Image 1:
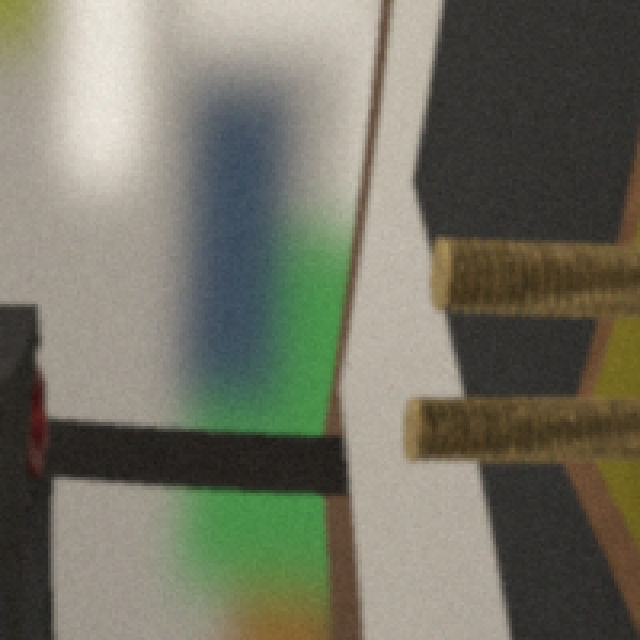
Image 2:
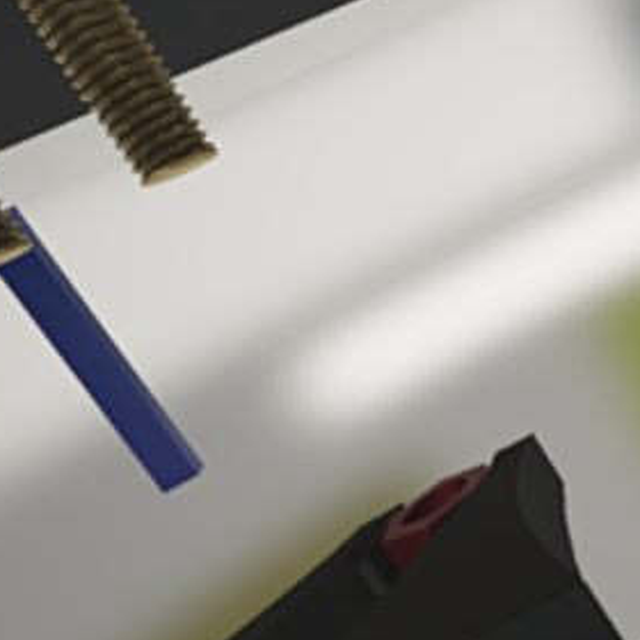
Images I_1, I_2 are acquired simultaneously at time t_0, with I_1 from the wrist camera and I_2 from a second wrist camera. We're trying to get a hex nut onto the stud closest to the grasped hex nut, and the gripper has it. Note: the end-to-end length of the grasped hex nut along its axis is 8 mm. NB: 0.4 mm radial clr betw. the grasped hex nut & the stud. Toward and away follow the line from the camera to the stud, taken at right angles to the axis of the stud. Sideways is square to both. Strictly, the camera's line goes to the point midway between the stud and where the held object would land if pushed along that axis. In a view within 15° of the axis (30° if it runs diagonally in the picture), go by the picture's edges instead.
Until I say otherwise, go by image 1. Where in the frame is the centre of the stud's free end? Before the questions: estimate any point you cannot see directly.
(409, 429)
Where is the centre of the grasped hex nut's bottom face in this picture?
(38, 417)
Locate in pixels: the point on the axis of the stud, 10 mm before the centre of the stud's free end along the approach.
(341, 427)
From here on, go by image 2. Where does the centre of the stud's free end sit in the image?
(182, 170)
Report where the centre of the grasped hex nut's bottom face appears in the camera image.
(434, 500)
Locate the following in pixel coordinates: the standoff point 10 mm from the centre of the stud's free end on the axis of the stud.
(229, 242)
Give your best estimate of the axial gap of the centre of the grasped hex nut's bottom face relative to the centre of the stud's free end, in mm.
54.3 mm
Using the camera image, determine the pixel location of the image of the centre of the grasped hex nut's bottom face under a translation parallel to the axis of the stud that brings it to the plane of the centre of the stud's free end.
(215, 157)
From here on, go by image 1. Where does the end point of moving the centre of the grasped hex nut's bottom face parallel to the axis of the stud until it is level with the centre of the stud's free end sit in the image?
(403, 438)
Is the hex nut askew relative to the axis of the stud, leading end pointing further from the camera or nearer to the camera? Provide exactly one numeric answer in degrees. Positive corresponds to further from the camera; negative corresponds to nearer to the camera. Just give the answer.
+2
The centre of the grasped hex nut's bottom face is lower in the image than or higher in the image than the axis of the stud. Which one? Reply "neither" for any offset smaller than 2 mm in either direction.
neither
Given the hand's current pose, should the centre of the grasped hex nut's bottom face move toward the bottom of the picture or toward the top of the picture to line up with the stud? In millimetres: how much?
Up, 1.4 mm
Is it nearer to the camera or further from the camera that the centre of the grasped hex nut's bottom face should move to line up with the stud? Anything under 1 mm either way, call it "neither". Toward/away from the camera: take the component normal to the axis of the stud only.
Nearer
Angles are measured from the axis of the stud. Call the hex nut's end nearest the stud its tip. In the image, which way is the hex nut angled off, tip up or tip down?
Tip up
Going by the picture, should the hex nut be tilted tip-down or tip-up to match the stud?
tip-down
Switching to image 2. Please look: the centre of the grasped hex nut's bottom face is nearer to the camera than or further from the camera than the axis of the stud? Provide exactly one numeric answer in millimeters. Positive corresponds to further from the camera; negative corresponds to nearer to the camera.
+1.3
